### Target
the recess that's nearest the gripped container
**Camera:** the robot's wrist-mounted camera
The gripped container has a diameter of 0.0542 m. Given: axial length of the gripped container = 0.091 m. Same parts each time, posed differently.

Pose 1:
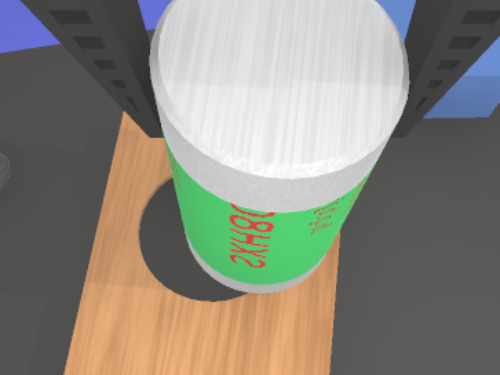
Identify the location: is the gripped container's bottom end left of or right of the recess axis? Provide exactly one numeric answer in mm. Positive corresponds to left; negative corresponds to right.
-17
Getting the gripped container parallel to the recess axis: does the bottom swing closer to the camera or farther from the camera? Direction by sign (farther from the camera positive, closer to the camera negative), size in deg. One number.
0
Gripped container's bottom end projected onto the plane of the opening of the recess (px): (259, 226)
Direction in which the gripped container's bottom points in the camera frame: [-0.09, 0.29, 0.95]

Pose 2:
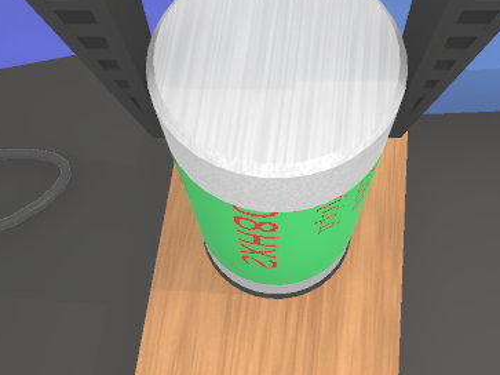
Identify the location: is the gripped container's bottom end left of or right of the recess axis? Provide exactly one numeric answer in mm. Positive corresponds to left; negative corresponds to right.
0
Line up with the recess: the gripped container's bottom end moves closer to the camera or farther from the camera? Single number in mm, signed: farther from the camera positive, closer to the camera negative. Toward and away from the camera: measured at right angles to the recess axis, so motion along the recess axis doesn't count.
0
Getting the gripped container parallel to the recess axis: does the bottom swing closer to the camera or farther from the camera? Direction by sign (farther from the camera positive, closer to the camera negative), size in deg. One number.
0
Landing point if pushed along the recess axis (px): (276, 226)
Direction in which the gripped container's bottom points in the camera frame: [0.00, 0.29, 0.96]

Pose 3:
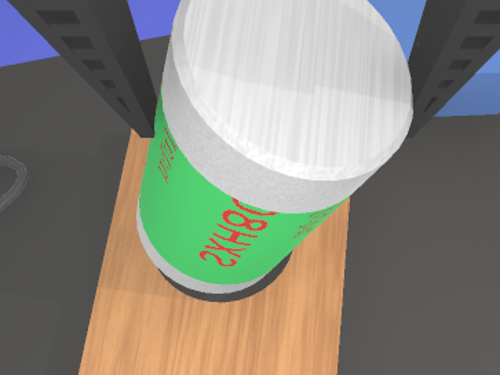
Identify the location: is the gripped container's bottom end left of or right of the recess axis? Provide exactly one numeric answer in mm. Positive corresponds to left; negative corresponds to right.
3
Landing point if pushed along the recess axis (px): (215, 231)
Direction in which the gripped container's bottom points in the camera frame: [-0.32, 0.29, 0.90]

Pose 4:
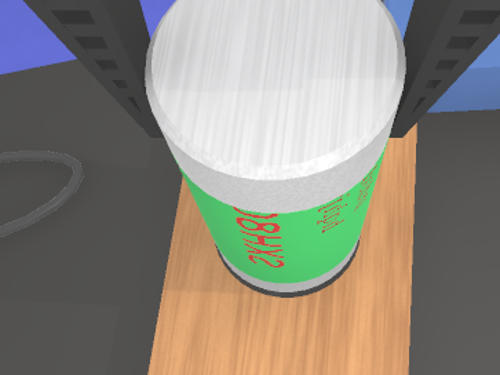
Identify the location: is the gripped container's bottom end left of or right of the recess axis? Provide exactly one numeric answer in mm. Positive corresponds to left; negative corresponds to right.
0
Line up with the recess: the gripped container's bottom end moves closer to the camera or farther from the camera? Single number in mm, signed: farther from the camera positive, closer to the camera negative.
0
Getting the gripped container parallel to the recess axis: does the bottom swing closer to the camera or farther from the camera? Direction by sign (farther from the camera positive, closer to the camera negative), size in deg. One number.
0
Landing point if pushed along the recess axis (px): (286, 226)
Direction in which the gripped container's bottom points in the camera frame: [0.05, 0.28, 0.96]

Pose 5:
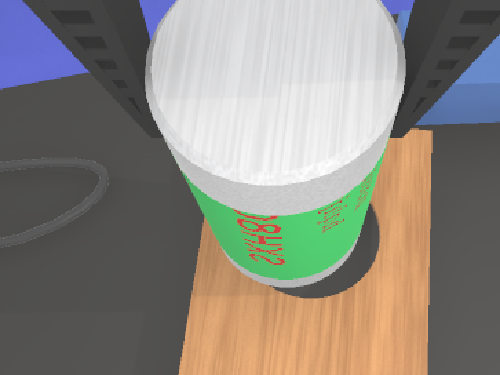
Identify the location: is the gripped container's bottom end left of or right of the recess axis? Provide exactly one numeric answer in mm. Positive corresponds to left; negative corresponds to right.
9
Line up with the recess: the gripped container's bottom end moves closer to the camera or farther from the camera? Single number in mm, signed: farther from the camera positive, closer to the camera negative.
1
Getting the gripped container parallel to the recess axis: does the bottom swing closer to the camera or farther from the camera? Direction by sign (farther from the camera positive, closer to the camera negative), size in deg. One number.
-4
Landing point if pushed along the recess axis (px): (287, 231)
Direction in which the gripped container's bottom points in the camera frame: [0.05, 0.25, 0.97]

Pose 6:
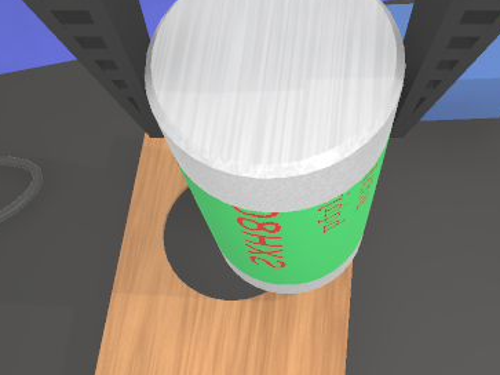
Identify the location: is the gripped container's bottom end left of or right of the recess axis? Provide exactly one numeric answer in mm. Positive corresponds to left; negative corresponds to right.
-21
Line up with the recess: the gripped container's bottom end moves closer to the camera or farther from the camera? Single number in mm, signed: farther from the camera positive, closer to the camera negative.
4
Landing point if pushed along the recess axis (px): (288, 235)
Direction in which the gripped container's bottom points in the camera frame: [0.06, 0.29, 0.95]
